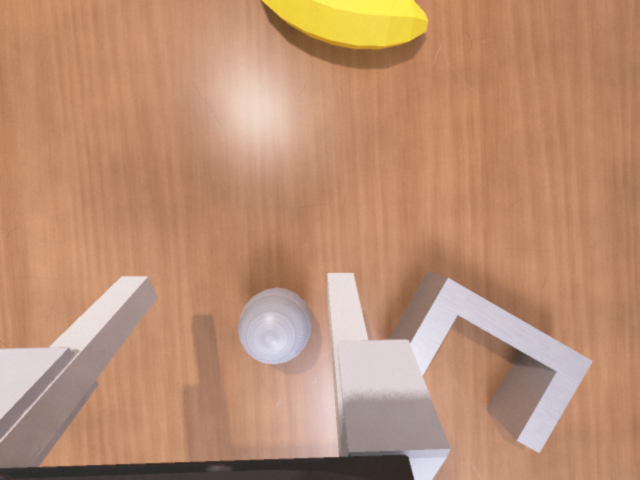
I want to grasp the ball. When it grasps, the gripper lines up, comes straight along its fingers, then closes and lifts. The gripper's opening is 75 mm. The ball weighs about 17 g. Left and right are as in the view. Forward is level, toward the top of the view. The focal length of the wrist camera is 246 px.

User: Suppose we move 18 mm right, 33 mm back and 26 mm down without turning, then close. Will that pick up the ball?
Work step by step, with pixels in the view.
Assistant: Open fingertips: (219, 337) and (357, 334)
Their height above the table: 15 mm
Way in: clear.
The fingers overlap it by 18 mm from their tips.
Width at the pads: 36 mm
Once gripped, the pads press on it about 10° from head-on.
Weight: about 17 g
Center of mass: (276, 324)
The pads can hold that.
Answer: Yes

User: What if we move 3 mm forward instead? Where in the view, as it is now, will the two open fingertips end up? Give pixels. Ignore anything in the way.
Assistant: (153, 279) and (327, 276)

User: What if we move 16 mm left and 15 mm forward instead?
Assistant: (114, 251) and (290, 248)

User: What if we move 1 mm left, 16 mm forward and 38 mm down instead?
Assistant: (194, 246) and (323, 244)

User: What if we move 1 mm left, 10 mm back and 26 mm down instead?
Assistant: (183, 294) and (323, 291)

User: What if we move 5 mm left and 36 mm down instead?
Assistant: (184, 273) and (315, 271)

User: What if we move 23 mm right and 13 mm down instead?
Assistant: (219, 280) and (372, 278)
